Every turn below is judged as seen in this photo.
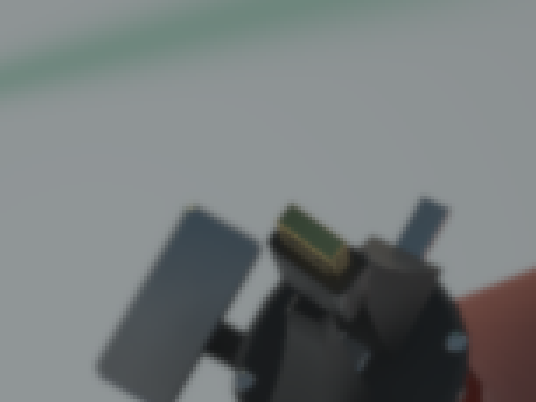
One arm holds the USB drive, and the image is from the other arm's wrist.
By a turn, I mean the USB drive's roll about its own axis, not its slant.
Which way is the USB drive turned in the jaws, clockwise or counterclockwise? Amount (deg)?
Clockwise, 9.4°

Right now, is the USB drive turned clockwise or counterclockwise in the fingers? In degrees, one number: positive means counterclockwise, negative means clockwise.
-9.4
